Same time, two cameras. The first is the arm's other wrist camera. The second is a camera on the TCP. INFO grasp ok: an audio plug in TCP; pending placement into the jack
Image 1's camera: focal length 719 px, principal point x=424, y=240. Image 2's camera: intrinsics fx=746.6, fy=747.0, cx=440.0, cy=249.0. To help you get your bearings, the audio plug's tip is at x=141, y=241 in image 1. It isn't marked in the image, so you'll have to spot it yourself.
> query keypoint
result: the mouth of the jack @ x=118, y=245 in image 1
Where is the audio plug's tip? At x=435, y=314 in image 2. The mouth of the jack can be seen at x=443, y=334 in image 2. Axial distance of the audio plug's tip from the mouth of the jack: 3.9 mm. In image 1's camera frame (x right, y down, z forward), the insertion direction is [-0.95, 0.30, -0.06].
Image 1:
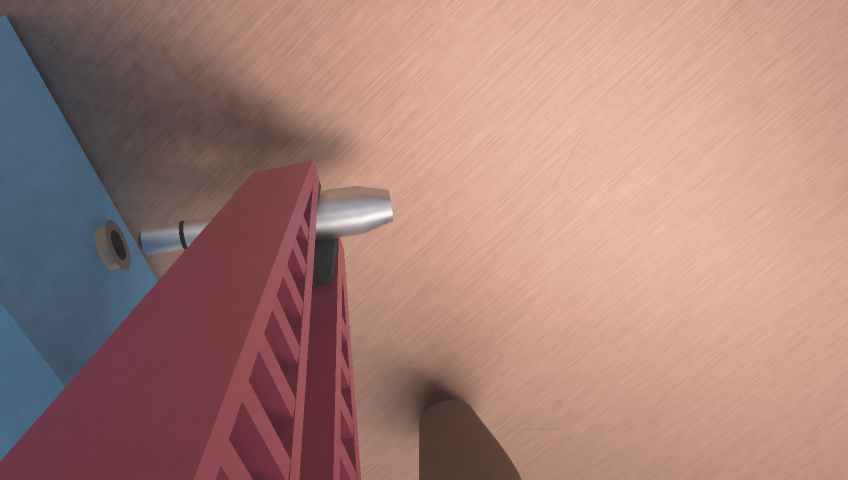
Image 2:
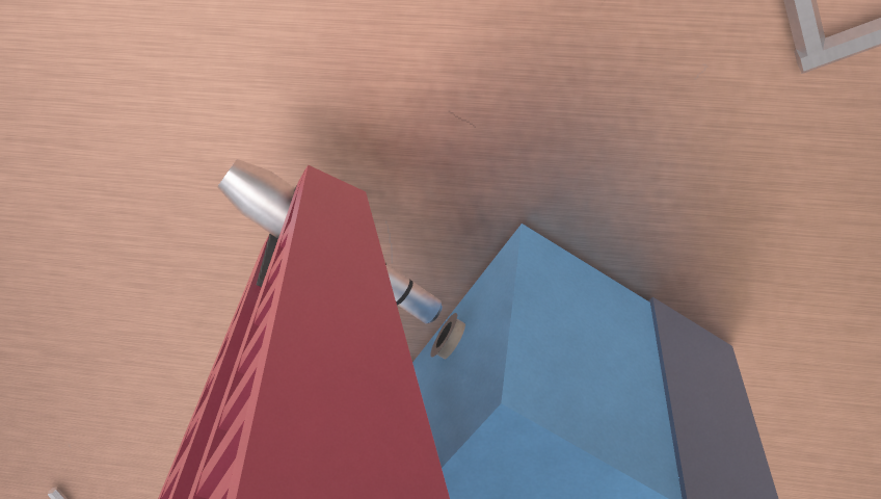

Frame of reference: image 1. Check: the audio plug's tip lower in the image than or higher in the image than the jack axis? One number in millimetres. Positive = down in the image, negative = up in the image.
1
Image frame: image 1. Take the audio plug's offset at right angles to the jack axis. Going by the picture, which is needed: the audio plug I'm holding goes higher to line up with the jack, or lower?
higher
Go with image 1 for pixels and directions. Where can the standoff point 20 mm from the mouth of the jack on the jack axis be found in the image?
x=208, y=217
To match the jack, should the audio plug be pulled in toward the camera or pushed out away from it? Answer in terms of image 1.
Pulled in
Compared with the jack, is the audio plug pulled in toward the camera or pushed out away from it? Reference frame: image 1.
Pushed out
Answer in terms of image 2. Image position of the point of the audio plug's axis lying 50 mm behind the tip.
x=248, y=187
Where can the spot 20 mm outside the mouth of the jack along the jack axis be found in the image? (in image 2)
x=368, y=291
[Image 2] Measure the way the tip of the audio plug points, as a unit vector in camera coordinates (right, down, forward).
[0.78, 0.55, 0.29]
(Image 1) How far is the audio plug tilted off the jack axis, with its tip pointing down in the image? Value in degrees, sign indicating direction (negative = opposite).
-9
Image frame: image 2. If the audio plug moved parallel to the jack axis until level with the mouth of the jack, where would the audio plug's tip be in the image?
x=450, y=322
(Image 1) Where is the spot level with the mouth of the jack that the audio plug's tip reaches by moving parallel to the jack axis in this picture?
x=124, y=246
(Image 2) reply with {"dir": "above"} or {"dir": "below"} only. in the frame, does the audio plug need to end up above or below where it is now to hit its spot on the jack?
{"dir": "below"}
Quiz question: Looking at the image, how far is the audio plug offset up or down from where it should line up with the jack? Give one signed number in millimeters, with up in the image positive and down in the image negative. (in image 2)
+3 mm
